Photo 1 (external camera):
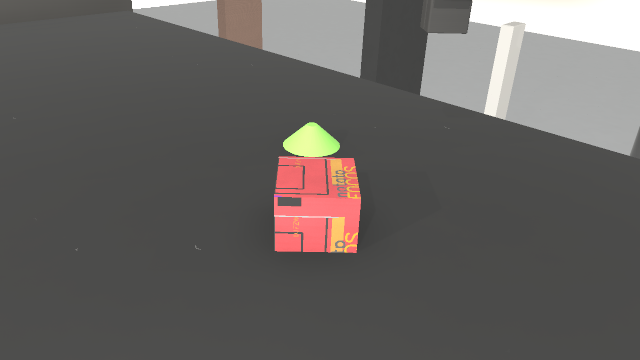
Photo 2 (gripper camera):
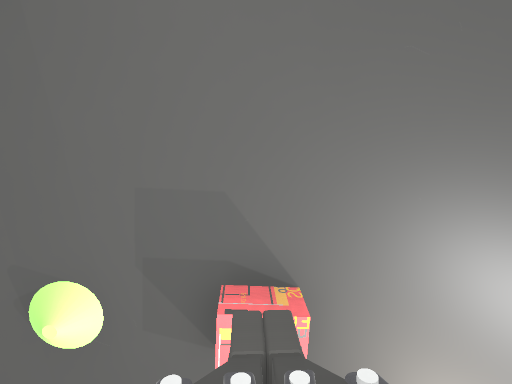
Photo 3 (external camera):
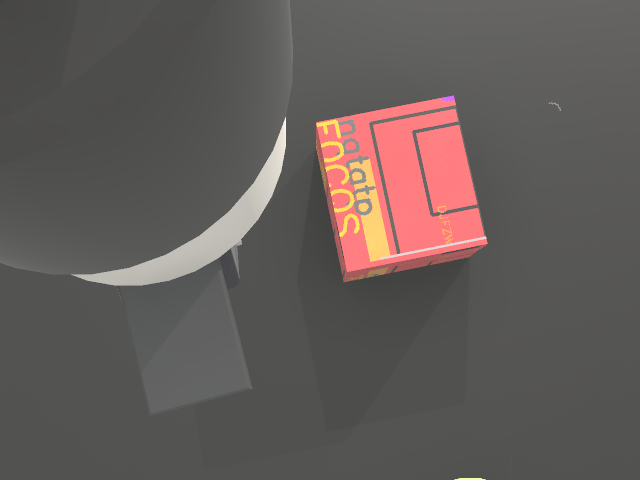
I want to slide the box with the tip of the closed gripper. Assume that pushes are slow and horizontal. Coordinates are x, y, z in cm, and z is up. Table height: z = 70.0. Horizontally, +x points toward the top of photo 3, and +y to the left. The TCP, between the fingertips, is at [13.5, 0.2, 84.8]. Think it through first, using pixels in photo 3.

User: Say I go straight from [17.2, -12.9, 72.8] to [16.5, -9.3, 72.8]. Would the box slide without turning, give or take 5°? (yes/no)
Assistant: Center of mass: [396, 192]
Path: [526, 163] to [442, 179]
Looking along the push, its line passes 0.1 cm right of the center of mass.
That leaves almost no lever to turn it.
Answer: yes
